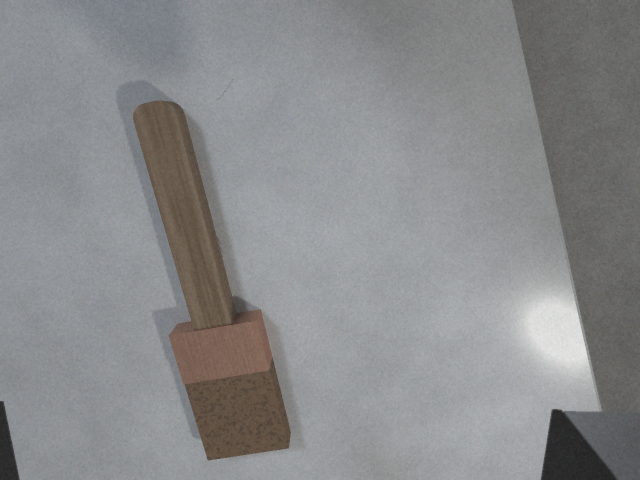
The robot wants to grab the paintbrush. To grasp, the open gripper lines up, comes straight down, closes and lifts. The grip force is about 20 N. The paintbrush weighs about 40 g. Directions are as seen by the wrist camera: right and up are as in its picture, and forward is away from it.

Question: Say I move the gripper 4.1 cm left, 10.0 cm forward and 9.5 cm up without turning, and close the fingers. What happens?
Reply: It's held firmly, and lifts cleanly.

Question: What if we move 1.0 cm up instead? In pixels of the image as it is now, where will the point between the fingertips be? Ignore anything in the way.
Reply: [276, 402]

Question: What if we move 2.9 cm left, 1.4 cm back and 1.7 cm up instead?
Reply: [96, 386]

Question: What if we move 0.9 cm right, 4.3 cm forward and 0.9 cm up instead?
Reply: [321, 349]
